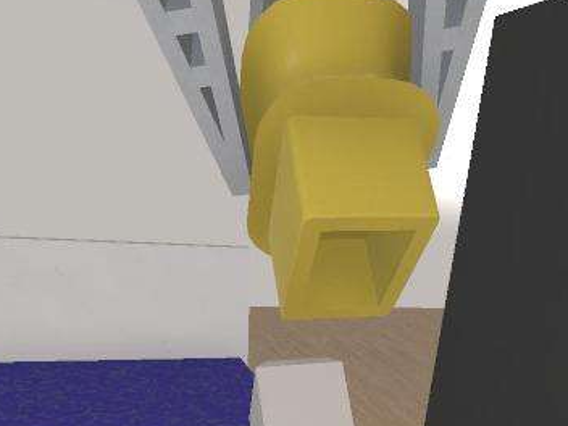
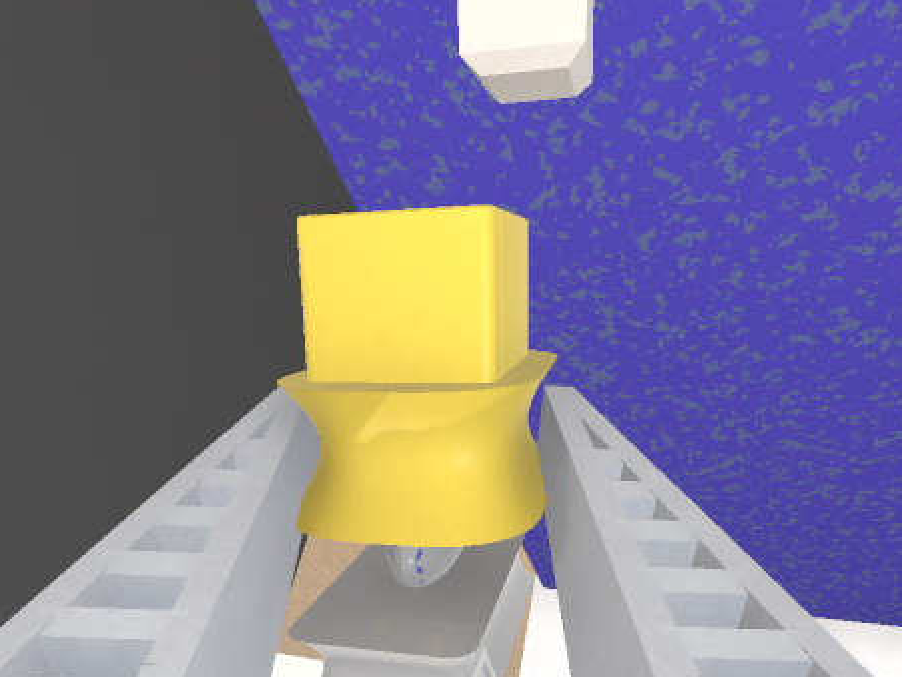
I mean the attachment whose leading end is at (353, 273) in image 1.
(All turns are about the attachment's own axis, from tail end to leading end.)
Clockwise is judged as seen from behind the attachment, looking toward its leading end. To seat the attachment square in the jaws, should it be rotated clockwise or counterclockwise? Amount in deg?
Clockwise, 15°
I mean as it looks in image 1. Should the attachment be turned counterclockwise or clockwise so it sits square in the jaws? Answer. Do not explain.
Counterclockwise
